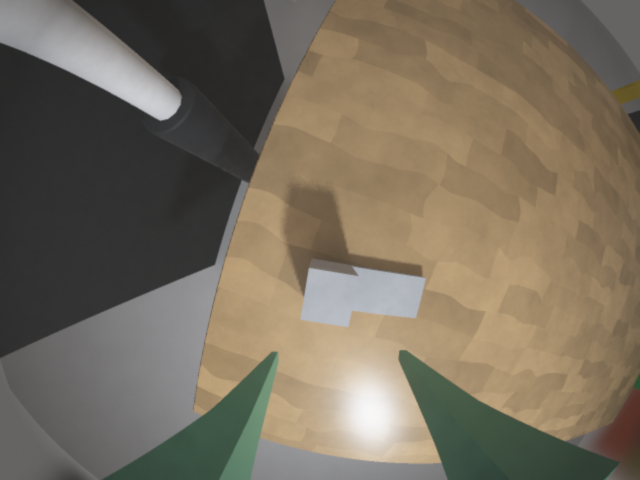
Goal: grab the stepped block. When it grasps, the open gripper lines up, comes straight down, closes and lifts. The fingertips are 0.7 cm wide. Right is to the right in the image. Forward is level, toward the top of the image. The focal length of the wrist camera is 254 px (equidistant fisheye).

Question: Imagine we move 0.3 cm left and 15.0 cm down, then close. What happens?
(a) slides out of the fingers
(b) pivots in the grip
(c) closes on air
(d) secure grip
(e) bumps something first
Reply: d

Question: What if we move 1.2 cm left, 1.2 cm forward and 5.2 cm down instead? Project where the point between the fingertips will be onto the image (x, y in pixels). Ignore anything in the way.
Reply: (318, 305)

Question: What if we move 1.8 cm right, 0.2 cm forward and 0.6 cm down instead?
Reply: (370, 348)

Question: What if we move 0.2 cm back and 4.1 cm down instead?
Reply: (335, 329)
